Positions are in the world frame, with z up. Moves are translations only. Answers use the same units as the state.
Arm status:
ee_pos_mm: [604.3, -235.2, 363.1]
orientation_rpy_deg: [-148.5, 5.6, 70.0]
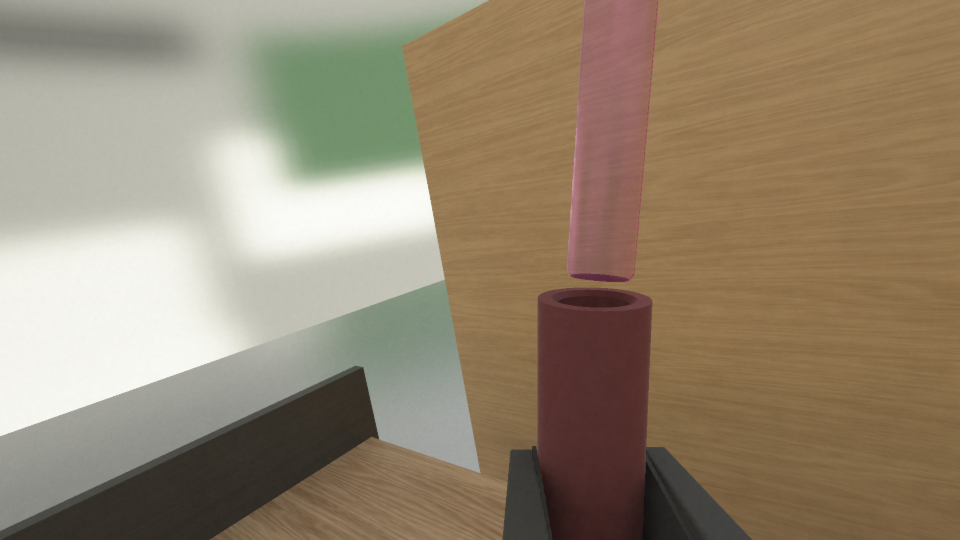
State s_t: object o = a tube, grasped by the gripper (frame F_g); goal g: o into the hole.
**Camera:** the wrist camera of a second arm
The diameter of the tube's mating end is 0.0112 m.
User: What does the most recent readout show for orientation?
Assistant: [-148.5, 5.6, 70.0]
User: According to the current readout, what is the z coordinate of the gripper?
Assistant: 363.1
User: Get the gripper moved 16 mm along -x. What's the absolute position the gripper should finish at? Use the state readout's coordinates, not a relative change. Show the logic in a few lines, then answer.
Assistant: Now at [604.3, -235.2, 363.1]
Move by [-16.0, 0.0, 0.0]
x: 604.3 - 16.0 = 588.3
y: -235.2 + 0.0 = -235.2
z: 363.1 + 0.0 = 363.1
Answer: [588.3, -235.2, 363.1]
